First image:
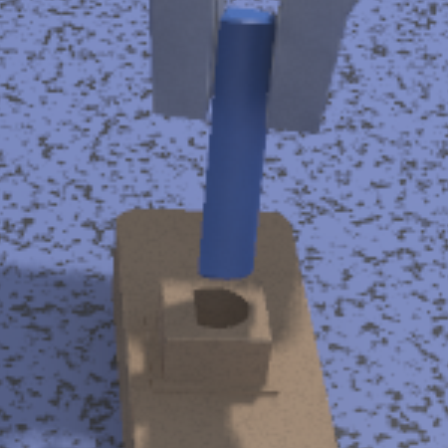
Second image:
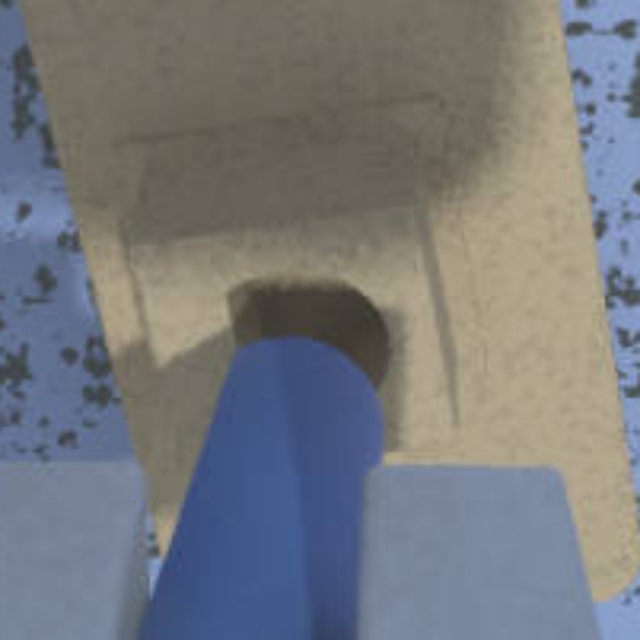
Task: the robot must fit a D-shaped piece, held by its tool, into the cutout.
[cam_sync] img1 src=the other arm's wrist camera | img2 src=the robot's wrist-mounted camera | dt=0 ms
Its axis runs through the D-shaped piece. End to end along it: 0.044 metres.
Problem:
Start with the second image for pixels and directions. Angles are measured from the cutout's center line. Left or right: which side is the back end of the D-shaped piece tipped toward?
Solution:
Left
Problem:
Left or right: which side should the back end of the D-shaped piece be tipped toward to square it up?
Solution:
Right
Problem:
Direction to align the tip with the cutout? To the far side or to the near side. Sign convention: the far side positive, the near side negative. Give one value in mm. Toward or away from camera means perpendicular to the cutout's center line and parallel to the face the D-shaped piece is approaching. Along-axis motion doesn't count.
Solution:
0.0
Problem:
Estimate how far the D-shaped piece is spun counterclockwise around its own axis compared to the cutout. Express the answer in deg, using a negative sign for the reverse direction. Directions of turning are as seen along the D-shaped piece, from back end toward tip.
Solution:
-11.0
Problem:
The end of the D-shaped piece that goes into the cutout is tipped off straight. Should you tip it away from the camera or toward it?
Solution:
toward
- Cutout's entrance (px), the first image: [215, 307]
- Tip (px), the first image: [219, 270]
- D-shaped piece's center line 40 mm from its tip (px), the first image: [240, 38]
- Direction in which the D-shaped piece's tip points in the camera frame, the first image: [-0.07, 0.90, 0.42]
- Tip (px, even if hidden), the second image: [288, 428]
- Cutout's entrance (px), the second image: [295, 350]
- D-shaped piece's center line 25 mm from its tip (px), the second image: [246, 610]
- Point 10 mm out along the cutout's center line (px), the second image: [286, 451]
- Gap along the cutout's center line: 7.9 mm
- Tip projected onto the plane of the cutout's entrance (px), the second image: [295, 350]
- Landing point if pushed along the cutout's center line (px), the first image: [215, 307]
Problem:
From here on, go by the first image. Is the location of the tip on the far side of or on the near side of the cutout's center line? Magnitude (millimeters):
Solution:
0.0 mm
